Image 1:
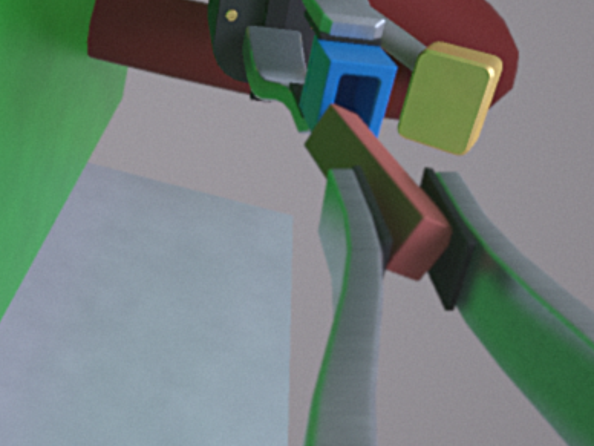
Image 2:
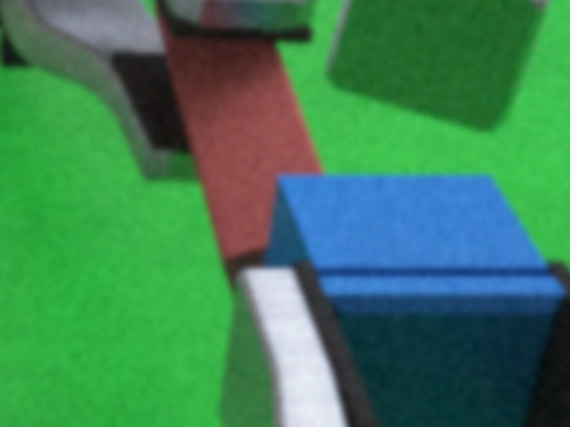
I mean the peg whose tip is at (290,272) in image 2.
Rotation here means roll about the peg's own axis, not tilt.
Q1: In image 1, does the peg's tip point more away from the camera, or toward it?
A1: Away

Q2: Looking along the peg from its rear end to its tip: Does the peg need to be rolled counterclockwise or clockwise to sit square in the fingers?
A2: Counterclockwise

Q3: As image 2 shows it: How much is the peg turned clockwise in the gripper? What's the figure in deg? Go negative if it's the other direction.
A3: -26

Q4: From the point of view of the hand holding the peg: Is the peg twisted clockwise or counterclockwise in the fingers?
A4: Clockwise
